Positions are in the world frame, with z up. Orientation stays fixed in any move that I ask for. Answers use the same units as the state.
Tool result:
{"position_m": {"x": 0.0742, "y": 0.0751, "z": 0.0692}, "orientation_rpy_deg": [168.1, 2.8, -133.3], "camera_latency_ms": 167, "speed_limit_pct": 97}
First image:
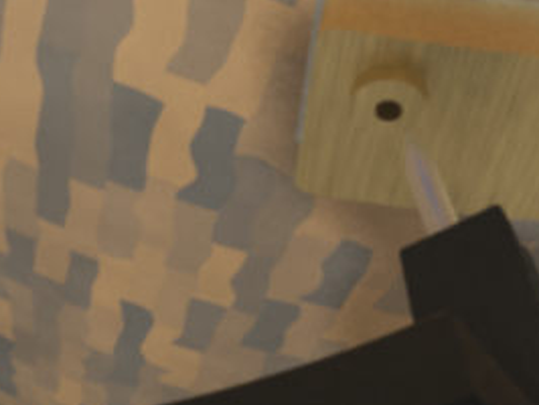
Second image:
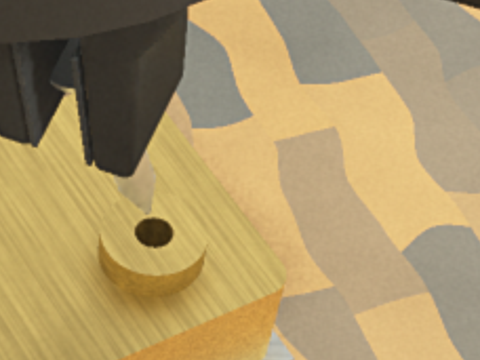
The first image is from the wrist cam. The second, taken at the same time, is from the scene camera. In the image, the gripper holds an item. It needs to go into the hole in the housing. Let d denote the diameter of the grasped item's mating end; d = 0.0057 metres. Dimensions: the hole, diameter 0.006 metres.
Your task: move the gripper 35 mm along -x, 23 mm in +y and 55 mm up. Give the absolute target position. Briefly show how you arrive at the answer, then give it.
Now at {"x": 0.0742, "y": 0.0751, "z": 0.0692}
Move by {"x": -0.0350, "y": 0.0230, "z": 0.0550}
x: 0.0742 - 0.0350 = 0.0392
y: 0.0751 + 0.0230 = 0.0981
z: 0.0692 + 0.0550 = 0.1242
So: {"x": 0.0392, "y": 0.0981, "z": 0.1242}
